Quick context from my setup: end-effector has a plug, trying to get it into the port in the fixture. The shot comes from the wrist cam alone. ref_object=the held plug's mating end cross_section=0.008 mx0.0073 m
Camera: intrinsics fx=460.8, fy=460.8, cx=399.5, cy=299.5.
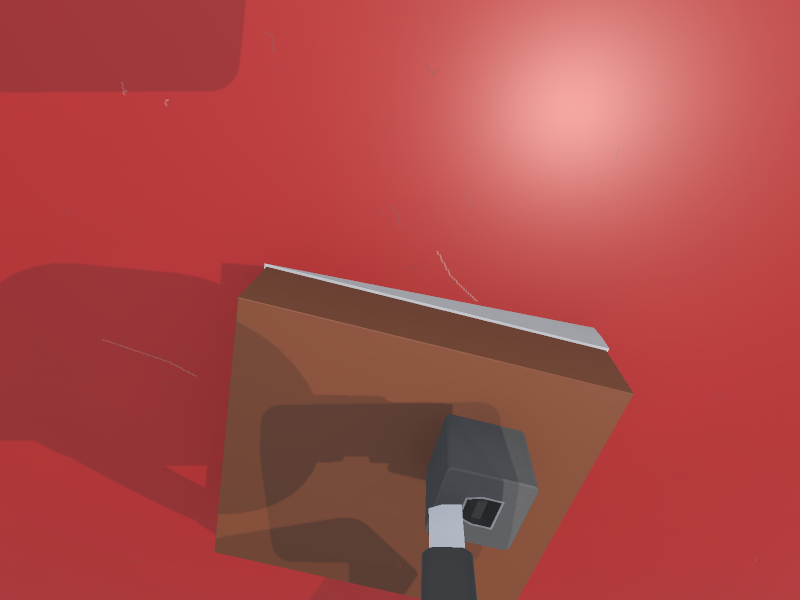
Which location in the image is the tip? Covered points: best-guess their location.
(445, 516)
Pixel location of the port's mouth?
(479, 511)
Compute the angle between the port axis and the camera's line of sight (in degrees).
49.5 deg
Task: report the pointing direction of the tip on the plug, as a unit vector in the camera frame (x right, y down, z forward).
[0.06, -0.41, 0.91]
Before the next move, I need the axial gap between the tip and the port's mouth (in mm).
4 mm
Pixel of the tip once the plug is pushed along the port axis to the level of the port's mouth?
(444, 502)
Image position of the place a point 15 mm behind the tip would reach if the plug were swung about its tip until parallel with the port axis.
(446, 581)
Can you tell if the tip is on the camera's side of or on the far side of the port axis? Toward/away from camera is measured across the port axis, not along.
Camera's side
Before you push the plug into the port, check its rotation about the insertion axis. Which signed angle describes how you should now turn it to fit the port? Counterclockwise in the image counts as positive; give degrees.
-16.4°
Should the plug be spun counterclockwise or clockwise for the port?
Clockwise
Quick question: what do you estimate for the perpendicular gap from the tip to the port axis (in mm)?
9 mm
